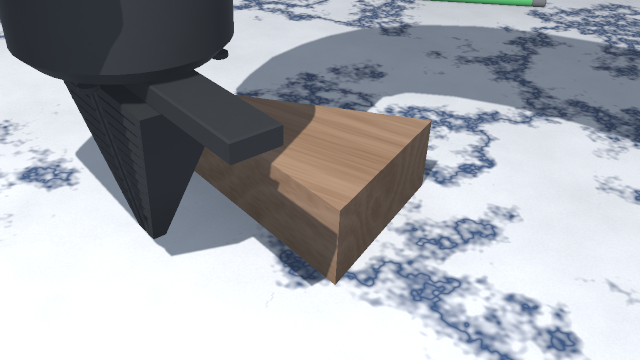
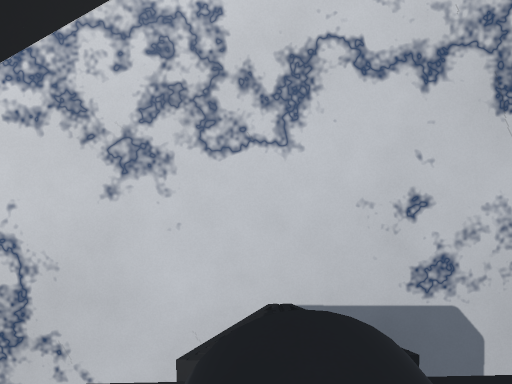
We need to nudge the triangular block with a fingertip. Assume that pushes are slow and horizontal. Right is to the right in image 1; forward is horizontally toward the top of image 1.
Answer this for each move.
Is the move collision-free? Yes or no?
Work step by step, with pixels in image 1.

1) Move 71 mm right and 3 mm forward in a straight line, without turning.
Path of the gripper's tip: [152, 229] to [370, 229]
Height above the table: 13 mm to 13 mm
After 43 mm, a finger hits the triangular block at [277, 167].
Answer: No
